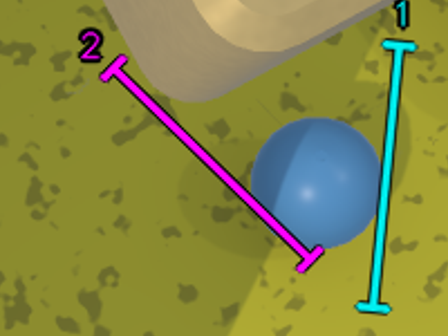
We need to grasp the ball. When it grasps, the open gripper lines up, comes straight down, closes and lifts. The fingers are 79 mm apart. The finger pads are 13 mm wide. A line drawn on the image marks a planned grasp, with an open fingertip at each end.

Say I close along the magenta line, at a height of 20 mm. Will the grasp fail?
Yes.
